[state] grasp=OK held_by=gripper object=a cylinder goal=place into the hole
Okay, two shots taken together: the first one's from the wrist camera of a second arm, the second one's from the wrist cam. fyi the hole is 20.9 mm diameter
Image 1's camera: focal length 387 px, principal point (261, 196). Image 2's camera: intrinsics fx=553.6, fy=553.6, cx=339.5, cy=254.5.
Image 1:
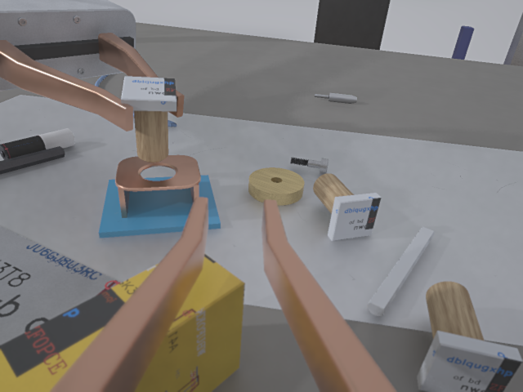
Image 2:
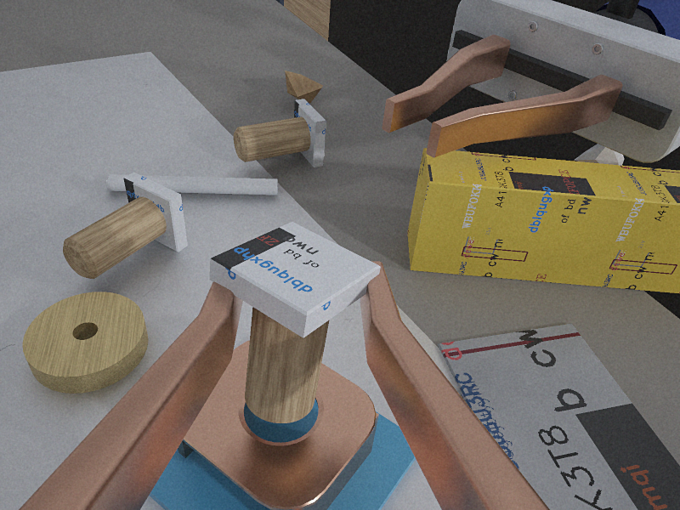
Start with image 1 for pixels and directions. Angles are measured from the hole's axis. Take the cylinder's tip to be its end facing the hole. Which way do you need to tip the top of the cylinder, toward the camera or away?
away
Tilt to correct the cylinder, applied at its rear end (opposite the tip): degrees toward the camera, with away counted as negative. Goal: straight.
-10°
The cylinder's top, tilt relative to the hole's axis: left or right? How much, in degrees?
1 deg right
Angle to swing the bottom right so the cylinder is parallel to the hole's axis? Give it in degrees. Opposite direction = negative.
1
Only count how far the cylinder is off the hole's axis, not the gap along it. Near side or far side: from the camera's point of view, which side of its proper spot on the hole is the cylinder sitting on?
Far side
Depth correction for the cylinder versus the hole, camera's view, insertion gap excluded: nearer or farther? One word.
nearer
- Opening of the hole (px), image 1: (158, 171)
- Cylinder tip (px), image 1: (153, 155)
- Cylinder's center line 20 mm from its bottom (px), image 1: (151, 127)
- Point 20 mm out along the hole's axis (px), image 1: (156, 141)
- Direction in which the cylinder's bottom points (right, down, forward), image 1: [-0.14, 0.76, 0.64]
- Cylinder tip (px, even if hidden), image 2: (279, 401)
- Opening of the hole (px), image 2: (281, 407)
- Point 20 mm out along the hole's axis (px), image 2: (281, 361)
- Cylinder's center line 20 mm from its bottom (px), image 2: (287, 343)
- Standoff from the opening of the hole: 0.0089 m
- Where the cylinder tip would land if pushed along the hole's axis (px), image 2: (279, 420)
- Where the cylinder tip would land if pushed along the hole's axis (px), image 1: (154, 168)
